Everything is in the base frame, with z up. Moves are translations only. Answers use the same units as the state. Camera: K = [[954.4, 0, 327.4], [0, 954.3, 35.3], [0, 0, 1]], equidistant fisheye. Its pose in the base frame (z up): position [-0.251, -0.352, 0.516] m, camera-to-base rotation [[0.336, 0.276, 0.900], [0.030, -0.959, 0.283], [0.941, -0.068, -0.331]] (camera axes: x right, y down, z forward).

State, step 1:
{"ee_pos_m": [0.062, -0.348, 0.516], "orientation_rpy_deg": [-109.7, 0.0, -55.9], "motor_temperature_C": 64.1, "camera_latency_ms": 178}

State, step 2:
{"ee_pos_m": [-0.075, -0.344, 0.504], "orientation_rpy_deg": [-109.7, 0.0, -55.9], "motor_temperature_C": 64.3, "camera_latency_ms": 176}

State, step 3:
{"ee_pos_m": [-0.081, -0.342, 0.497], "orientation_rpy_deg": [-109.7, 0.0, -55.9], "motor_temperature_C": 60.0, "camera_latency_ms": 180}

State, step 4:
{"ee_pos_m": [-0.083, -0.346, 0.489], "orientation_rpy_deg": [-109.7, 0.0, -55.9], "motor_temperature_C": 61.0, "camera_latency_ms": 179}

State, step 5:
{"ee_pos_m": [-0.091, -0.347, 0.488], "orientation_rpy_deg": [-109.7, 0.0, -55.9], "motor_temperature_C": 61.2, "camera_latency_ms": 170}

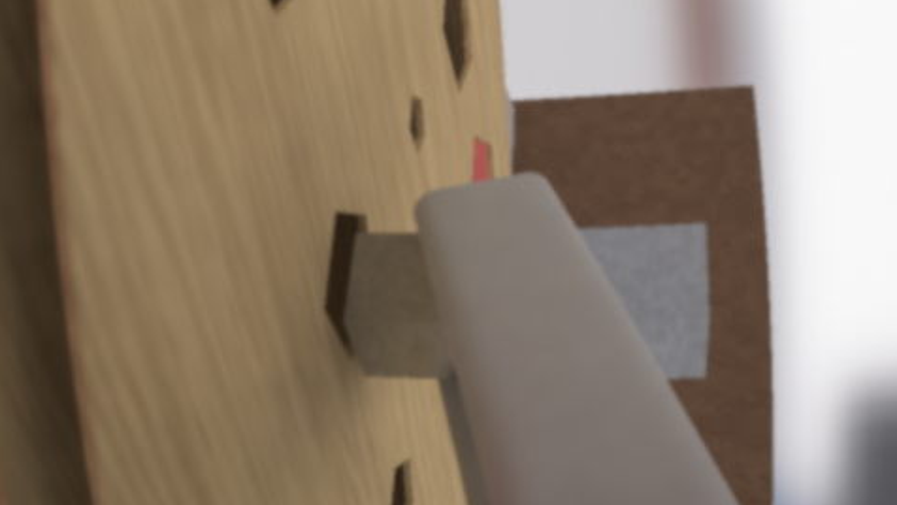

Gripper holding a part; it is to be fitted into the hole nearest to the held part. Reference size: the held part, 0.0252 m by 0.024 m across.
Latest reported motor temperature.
61.2 C
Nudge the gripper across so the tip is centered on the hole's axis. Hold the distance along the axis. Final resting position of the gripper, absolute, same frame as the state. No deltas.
[-0.093, -0.344, 0.488]
